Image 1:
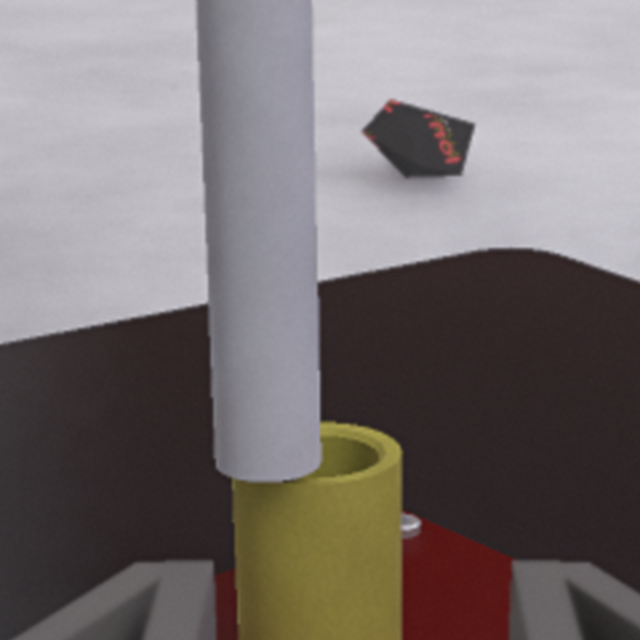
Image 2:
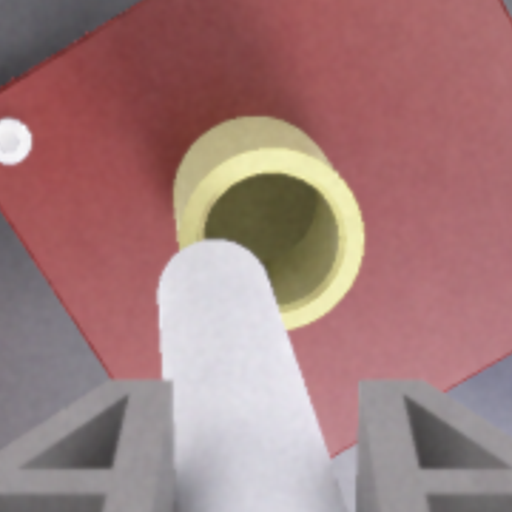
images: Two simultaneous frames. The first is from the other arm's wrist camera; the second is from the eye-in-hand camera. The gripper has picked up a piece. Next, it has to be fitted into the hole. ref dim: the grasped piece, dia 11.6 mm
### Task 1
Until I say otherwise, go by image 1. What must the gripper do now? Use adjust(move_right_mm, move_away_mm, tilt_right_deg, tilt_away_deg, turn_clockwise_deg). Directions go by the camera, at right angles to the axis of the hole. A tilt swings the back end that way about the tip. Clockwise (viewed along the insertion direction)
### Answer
adjust(5.4, 5.9, 0, 0, 0)
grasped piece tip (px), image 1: (268, 462)
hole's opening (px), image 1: (316, 452)
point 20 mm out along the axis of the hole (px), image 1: (312, 279)
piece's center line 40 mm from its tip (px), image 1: (256, 90)
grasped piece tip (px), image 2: (214, 294)
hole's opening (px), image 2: (271, 241)
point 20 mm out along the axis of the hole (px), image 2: (289, 286)
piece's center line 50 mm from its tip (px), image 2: (245, 454)
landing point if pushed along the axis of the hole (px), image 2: (213, 291)
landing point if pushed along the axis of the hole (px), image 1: (268, 472)
